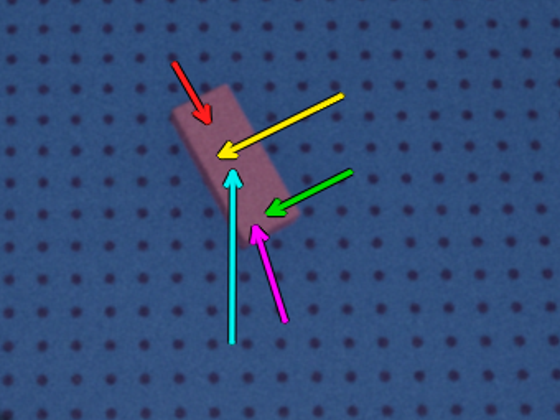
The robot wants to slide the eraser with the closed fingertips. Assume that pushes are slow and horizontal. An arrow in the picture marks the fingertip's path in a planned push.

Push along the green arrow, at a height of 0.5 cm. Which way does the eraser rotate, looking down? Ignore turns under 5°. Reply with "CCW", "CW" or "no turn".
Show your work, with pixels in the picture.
The push goes from [350, 172] to [268, 213].
In the picture, it goes mostly left.
The center of mass is at [234, 166].
The push's line passes below the center of mass.
Pushing left, below the center of mass, turns it clockwise.
Answer: CW
